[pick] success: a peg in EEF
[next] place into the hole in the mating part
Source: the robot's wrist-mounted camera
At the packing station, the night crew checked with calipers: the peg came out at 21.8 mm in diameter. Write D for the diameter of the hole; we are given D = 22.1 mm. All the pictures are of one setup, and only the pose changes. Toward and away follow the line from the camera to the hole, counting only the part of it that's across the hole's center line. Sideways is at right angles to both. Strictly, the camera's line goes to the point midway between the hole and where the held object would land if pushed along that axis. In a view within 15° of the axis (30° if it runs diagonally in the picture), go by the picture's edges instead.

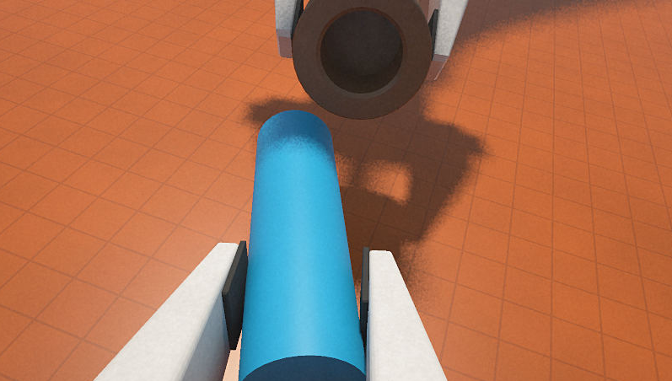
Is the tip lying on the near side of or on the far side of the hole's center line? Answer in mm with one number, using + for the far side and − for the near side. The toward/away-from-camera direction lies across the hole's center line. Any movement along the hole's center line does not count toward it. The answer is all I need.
28.5
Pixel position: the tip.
(294, 143)

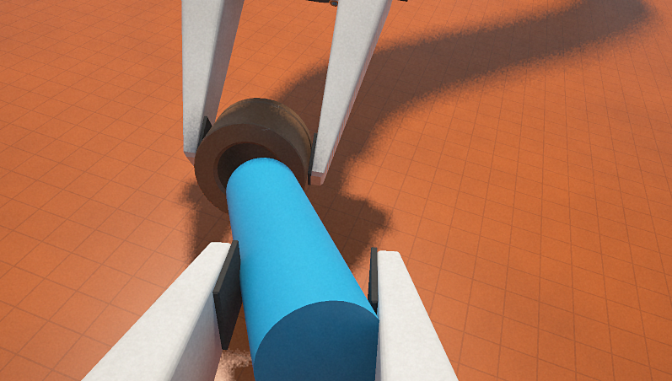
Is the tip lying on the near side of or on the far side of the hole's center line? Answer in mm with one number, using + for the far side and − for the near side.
-4.4
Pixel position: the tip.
(262, 192)

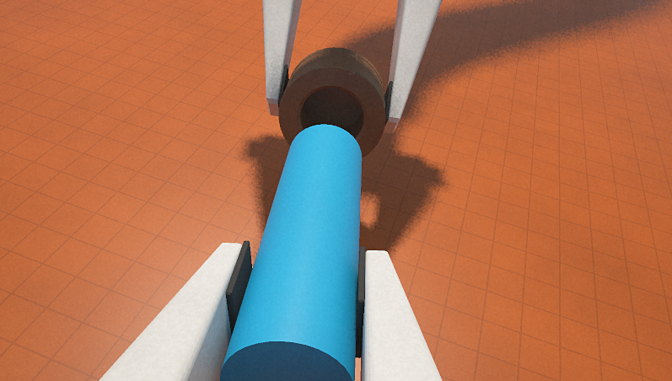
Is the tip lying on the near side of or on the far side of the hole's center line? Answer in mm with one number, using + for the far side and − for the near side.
0.0
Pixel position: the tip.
(325, 158)

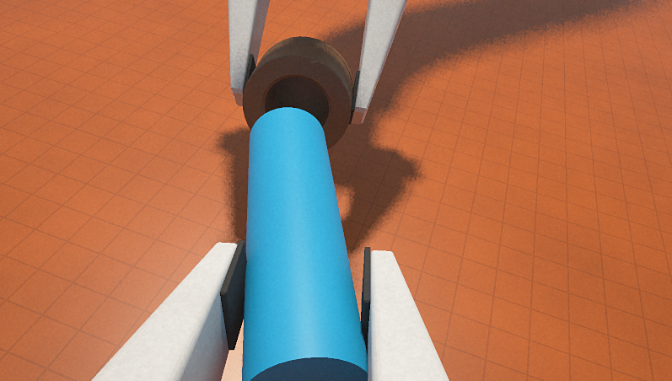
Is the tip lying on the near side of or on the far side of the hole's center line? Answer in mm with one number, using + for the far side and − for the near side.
-2.2
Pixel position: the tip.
(287, 140)

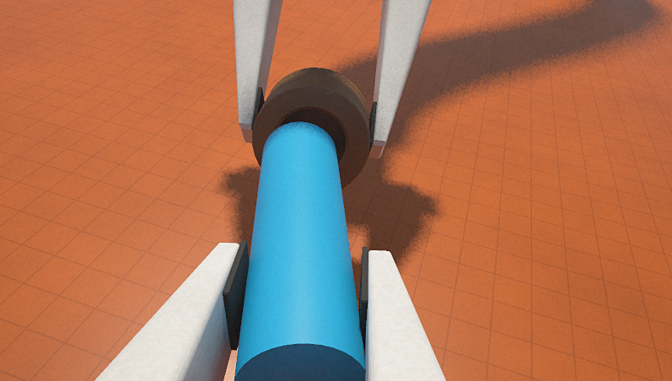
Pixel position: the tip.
(299, 155)

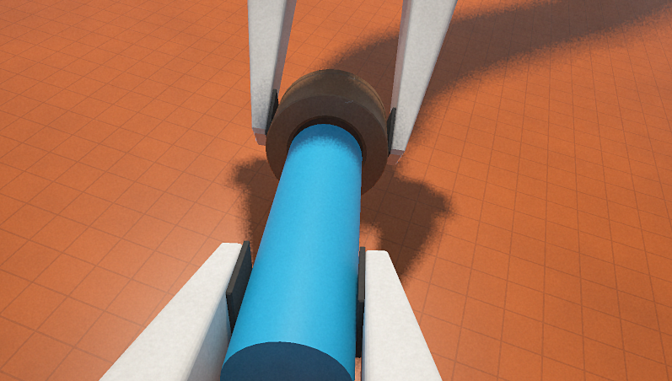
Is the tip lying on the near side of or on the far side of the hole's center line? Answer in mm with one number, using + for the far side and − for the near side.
0.0
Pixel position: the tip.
(325, 157)

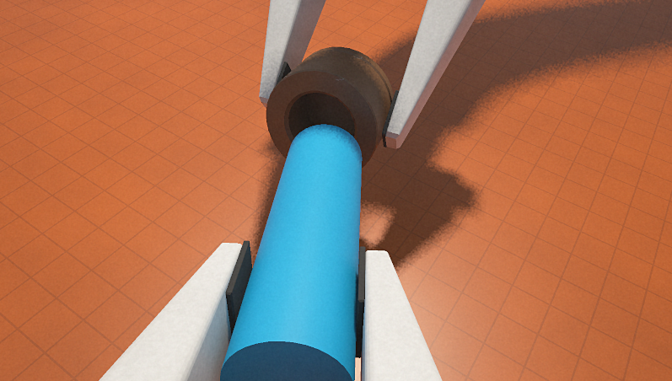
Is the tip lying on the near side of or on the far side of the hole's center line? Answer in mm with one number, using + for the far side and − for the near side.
0.3
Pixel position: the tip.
(325, 158)
